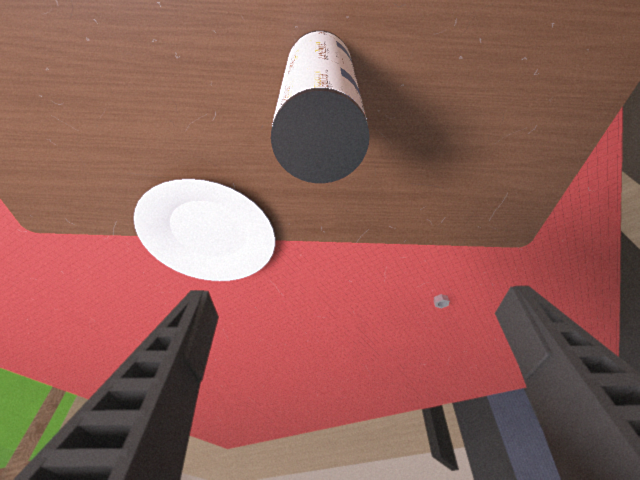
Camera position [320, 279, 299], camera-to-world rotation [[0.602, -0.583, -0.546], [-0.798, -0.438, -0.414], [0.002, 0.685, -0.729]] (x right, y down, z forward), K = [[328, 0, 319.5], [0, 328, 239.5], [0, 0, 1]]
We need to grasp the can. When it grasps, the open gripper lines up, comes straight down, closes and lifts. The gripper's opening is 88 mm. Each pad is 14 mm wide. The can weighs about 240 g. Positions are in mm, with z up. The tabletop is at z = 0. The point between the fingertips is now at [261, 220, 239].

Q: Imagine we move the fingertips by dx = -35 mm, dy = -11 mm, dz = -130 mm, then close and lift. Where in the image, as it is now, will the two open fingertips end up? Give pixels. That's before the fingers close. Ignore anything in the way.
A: [252, 173] and [384, 171]

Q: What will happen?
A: It slips out as the fingers close.
